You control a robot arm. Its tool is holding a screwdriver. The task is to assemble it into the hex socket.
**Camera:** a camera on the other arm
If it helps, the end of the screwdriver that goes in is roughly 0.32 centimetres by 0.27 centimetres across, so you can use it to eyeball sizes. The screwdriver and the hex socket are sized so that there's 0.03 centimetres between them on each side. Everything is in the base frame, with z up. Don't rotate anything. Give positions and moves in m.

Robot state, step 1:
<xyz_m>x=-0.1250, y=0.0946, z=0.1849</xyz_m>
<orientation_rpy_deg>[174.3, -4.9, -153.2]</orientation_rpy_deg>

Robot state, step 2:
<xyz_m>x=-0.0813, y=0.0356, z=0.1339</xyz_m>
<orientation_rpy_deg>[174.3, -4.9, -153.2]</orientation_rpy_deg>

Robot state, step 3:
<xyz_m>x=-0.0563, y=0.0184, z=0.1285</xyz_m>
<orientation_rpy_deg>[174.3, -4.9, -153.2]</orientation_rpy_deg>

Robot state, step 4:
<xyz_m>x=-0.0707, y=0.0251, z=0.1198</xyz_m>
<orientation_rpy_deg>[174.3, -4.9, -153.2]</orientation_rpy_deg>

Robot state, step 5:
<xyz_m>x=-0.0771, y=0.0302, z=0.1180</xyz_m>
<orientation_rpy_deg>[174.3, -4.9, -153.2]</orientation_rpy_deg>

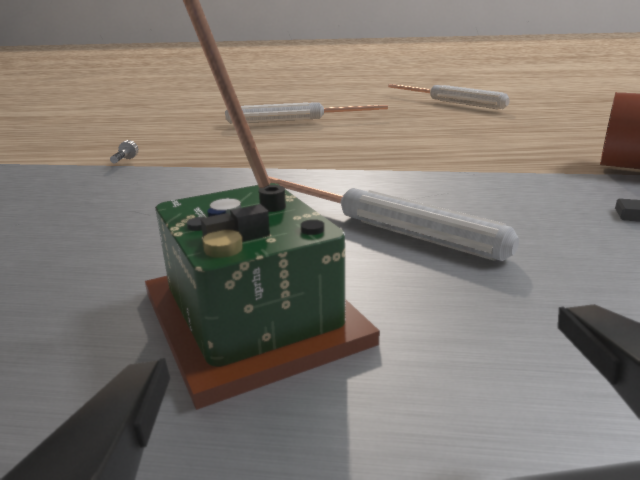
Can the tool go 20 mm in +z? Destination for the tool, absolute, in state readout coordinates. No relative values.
x=-0.0771, y=0.0302, z=0.1380

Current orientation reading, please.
[174.3, -4.9, -153.2]

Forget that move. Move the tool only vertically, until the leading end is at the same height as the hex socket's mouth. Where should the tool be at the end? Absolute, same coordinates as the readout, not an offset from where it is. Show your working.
Now at x=-0.0771, y=0.0302, z=0.1180
Move by x=0.0000, y=0.0000, z=-0.0016
x: -0.0771 + 0.0000 = -0.0771
y: 0.0302 + 0.0000 = 0.0302
z: 0.1180 - 0.0016 = 0.1164
Final answer: x=-0.0771, y=0.0302, z=0.1164
